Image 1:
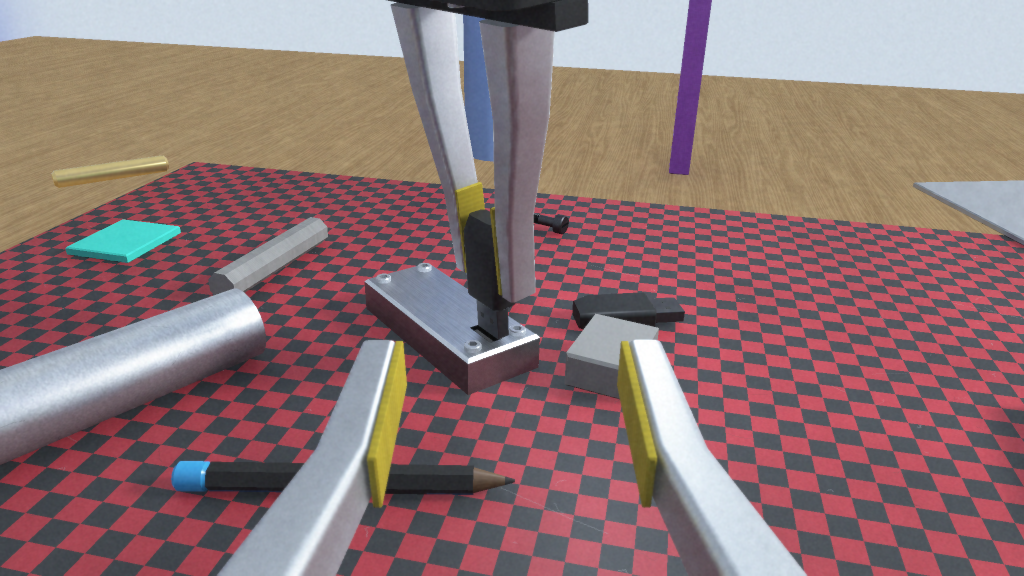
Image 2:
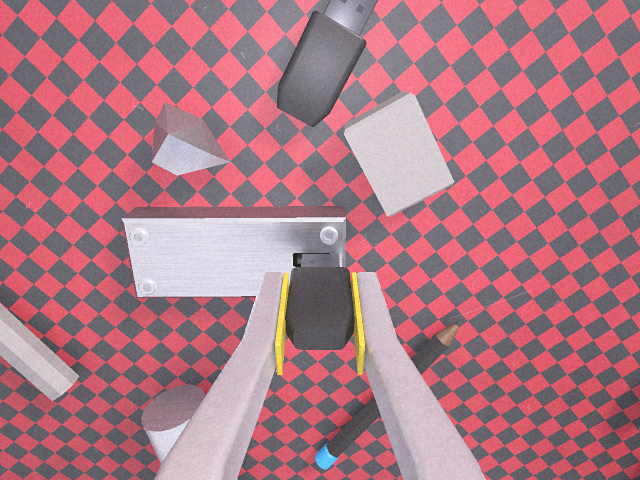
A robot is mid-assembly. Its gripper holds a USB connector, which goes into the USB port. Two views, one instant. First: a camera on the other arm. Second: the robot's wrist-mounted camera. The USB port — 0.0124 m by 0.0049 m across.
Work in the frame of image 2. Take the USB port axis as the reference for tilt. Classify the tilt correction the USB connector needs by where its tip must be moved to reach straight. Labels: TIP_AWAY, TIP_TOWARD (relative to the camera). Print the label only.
TIP_AWAY

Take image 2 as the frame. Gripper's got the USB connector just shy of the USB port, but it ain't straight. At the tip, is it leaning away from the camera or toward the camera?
Toward

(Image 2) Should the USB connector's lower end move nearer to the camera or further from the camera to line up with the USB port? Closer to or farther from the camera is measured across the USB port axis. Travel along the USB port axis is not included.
Further

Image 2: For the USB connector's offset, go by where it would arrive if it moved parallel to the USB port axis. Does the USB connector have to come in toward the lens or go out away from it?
out

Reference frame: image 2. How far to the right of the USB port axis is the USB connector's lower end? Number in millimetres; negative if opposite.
3

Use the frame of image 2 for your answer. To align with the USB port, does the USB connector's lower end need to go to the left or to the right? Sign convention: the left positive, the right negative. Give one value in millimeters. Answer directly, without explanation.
3
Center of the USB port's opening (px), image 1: (485,333)
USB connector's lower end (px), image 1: (493,330)
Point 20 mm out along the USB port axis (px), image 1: (486,279)
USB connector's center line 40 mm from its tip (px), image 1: (487,219)
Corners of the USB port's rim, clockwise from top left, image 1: (469,327), (481,323), (502,338), (490,342)
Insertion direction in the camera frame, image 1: [-0.02, 0.90, 0.44]
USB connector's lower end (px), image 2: (320,259)
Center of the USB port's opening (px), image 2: (311,259)
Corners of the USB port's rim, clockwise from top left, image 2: (292,253), (330,253), (330,266), (293,266)
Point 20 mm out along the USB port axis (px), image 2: (310,289)
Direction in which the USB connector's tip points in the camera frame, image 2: [0.01, -0.44, 0.90]
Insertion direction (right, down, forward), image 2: [0.00, -0.38, 0.92]
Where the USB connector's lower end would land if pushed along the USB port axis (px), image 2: (320,257)
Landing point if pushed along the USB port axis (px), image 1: (493,335)

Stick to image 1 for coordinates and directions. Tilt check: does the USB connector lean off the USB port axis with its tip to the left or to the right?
Right

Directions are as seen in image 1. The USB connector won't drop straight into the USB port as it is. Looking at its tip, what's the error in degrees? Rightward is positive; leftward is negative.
+3°
